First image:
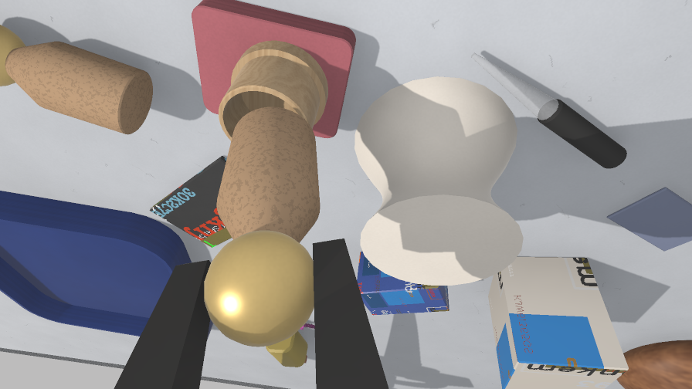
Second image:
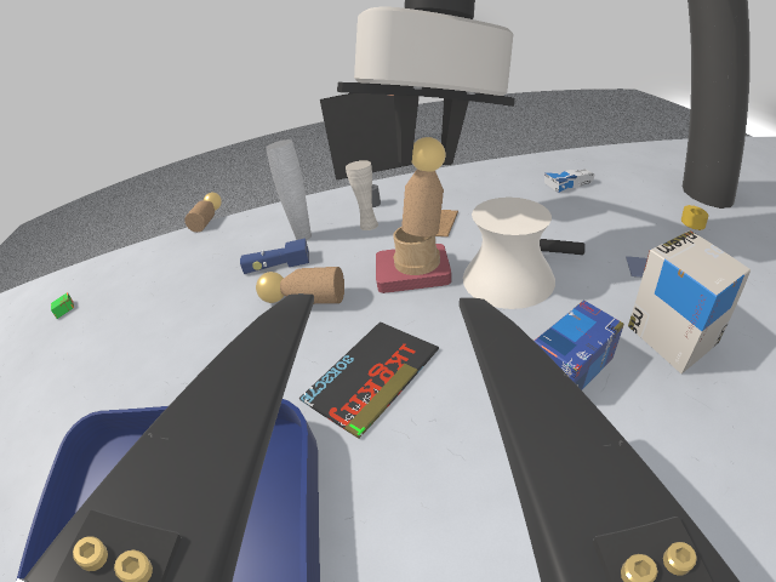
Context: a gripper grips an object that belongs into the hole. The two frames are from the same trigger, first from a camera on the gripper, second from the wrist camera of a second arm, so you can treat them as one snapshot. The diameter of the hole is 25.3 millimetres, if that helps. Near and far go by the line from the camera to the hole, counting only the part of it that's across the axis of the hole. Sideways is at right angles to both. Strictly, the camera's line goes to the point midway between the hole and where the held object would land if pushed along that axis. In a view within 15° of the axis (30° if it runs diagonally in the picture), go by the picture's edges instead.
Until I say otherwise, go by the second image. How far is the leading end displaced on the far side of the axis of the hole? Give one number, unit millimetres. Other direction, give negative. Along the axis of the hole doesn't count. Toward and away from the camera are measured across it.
-2

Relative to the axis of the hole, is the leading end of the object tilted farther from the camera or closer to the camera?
Closer

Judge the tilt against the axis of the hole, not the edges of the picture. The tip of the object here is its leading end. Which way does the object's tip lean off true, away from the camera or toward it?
Toward

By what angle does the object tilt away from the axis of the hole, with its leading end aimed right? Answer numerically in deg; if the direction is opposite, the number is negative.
-11

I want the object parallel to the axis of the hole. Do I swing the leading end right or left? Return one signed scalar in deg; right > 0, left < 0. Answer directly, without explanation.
11
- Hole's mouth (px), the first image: [264, 127]
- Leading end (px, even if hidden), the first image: [274, 142]
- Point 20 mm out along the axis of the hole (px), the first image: [243, 173]
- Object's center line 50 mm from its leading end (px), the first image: [263, 282]
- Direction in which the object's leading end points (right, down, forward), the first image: [-0.10, -0.67, 0.74]
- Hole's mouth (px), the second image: [414, 232]
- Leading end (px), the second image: [420, 230]
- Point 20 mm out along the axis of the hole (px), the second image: [410, 206]
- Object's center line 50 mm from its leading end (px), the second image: [427, 156]
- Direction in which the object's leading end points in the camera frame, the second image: [-0.06, 0.87, 0.49]
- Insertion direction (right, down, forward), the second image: [0.13, 0.78, 0.61]
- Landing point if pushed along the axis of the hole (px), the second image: [420, 233]
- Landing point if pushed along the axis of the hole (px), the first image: [277, 136]
